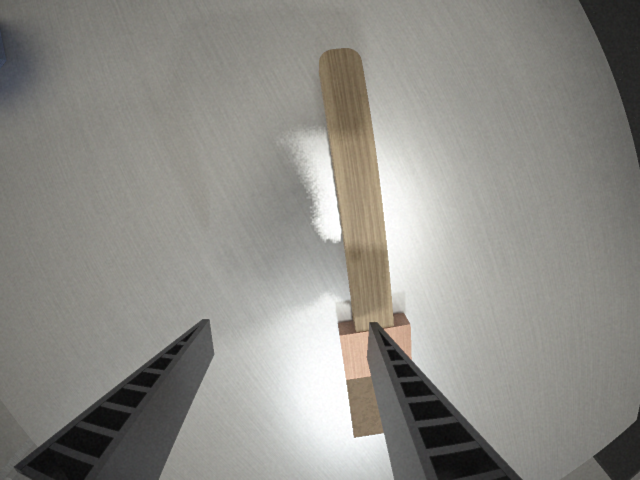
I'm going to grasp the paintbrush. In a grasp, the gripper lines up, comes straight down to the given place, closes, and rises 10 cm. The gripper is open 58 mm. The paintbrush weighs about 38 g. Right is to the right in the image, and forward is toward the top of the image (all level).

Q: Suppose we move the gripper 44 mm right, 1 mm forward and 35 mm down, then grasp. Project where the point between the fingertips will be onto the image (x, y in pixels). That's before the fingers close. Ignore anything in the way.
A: [389, 300]

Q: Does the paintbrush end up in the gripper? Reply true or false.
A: true

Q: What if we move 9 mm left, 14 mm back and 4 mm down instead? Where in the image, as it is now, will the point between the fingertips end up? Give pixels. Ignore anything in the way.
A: [269, 365]

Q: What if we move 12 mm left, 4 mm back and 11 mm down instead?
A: [261, 335]
